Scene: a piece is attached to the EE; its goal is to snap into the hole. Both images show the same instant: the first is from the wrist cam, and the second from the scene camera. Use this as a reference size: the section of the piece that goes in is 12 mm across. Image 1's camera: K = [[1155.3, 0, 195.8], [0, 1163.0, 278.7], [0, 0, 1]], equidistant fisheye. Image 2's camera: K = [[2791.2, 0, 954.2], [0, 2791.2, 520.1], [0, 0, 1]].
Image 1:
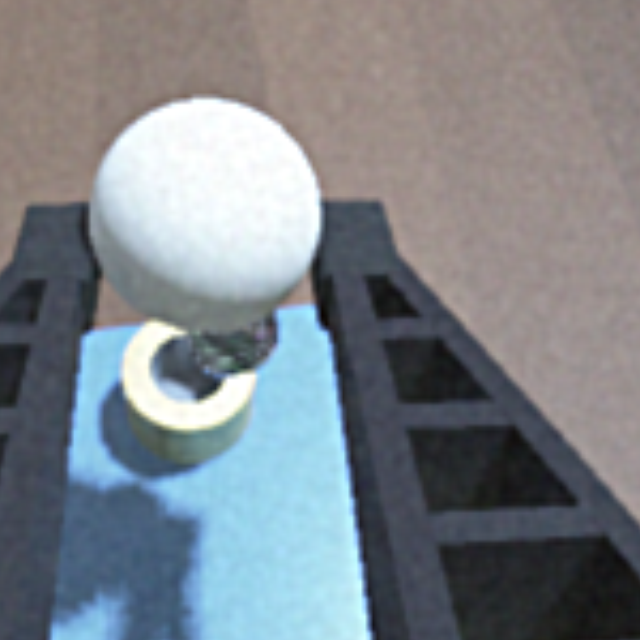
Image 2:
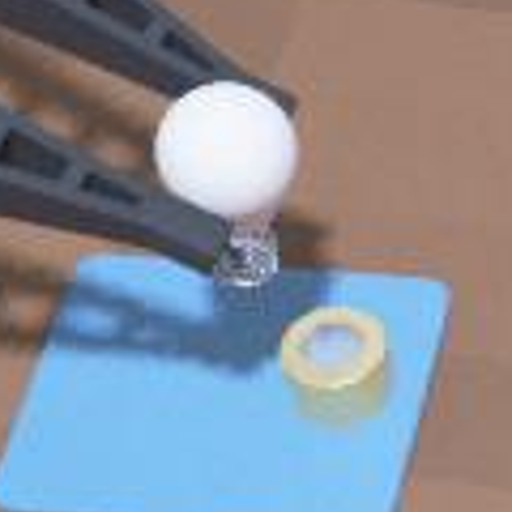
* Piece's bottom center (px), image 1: [234, 338]
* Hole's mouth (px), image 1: [188, 367]
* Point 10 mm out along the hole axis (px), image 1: [187, 335]
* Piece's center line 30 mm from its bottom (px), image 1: [200, 200]
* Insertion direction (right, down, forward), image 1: [0.01, 0.53, 0.85]
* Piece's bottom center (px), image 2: [247, 268]
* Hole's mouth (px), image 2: [332, 345]
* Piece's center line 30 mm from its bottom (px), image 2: [225, 140]
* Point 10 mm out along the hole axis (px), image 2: [324, 311]
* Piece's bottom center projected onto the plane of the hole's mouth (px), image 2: [273, 361]
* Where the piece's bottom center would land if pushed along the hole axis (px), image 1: [232, 426]
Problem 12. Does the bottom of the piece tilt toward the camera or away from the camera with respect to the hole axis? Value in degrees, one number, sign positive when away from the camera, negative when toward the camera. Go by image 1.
-1
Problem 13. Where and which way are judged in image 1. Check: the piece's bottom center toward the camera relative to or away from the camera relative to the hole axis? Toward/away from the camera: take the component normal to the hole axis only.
Toward
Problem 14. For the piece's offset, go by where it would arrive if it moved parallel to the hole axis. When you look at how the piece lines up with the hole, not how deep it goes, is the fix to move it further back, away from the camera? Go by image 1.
Yes
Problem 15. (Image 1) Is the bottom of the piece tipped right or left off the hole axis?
Right
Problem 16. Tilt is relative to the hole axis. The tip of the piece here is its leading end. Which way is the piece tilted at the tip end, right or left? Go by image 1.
Right
